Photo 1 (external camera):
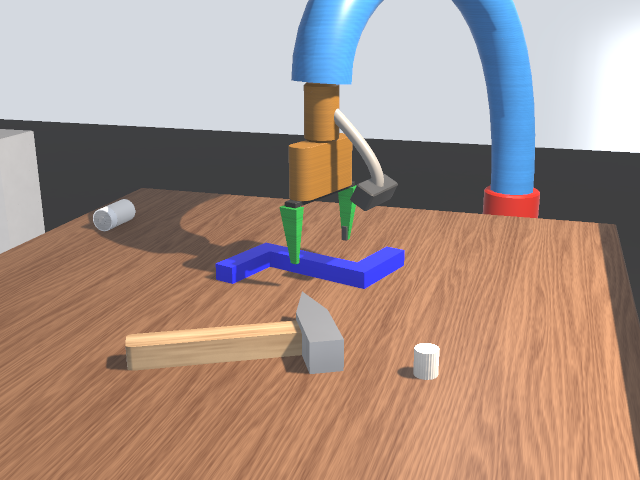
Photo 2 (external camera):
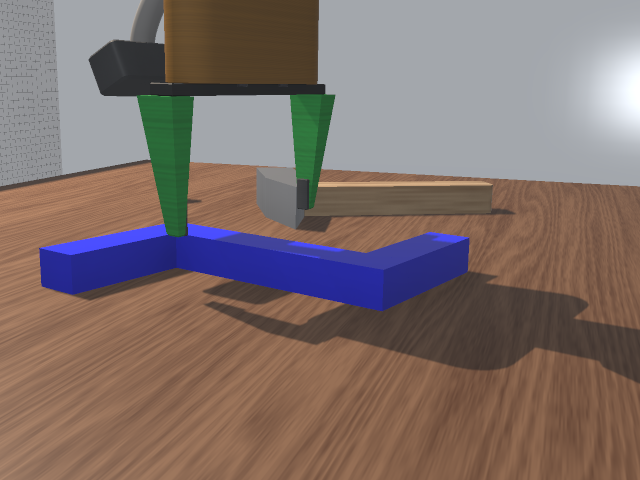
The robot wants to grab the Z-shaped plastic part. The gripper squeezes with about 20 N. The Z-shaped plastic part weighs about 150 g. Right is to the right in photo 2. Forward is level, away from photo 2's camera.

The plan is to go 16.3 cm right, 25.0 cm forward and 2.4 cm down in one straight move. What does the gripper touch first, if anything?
The hammer
